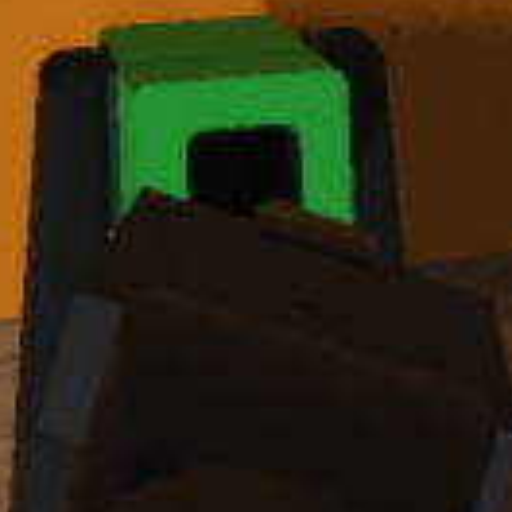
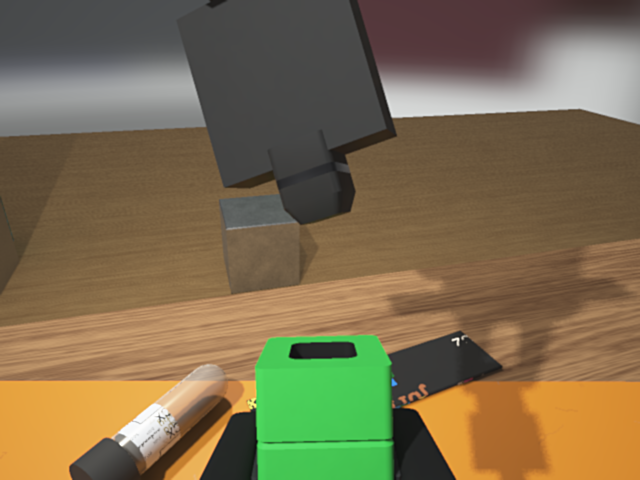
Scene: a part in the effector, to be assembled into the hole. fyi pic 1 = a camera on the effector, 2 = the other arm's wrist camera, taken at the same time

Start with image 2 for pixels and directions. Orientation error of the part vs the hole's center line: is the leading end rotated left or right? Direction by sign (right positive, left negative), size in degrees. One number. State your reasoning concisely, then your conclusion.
Leading end at (326, 218)
30 mm back along its center line: (271, 30)
If it were straight, that would be at (321, 19)
The difference has a component of 49.8 px left
At about 6.57 px/mm, that's 49.8 / 6.57 = 7.6 mm
Its rear end leans asin(7.6 / 30) = 15° that way, so its leading end points right
Final answer: +15
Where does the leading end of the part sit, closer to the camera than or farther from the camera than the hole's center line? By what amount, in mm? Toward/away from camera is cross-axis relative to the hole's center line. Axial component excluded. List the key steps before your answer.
Image 2: leading end at (326, 218), hole at (322, 349)
Image 1: leading end at (305, 263), hole at (245, 184)
Let g be the gap along the axis, d the offset away from image 2's camera, and s the offset to the right in image 2
s ≈ 1.0 mm
In image 2 it looks 19.4 mm out along the axis: 0.97 g + 0.25 d = 19.4
In image 1 it looks 7.6 mm out along the axis: 0.3 g - 0.8 d + 0.52 s = 7.6
Solving: g = 20.3 mm, d = -1.2 mm
Final answer: 1.2 mm closer
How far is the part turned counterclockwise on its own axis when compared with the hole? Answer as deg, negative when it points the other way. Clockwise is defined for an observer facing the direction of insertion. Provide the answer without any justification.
-20
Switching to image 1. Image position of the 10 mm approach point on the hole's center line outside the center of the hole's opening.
(266, 213)
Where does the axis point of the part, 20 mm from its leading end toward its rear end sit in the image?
(291, 345)
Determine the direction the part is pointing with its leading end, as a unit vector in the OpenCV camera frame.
[0.08, -0.06, 1.00]
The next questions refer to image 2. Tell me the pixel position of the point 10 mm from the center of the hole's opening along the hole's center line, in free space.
(321, 285)
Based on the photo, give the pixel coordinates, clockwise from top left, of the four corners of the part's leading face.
(298, 225), (339, 212), (352, 211), (314, 223)
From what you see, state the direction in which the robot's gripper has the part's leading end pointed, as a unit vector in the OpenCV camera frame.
[0.28, 0.96, -0.02]
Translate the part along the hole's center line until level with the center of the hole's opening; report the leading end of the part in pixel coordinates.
(329, 351)
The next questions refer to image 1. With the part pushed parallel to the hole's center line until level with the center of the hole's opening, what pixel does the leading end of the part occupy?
(257, 197)
